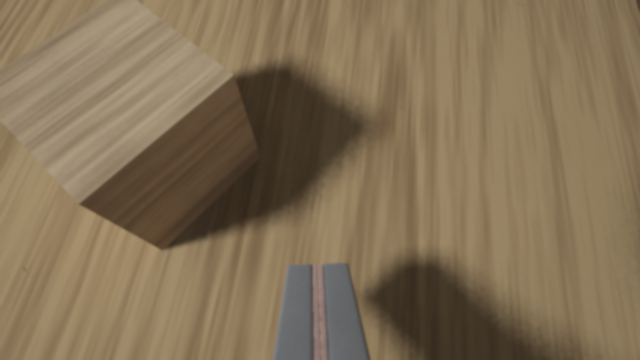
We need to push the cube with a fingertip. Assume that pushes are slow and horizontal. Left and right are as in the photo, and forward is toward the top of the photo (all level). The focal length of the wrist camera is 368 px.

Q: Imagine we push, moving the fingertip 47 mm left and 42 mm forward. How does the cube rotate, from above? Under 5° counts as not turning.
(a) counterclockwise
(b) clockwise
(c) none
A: c
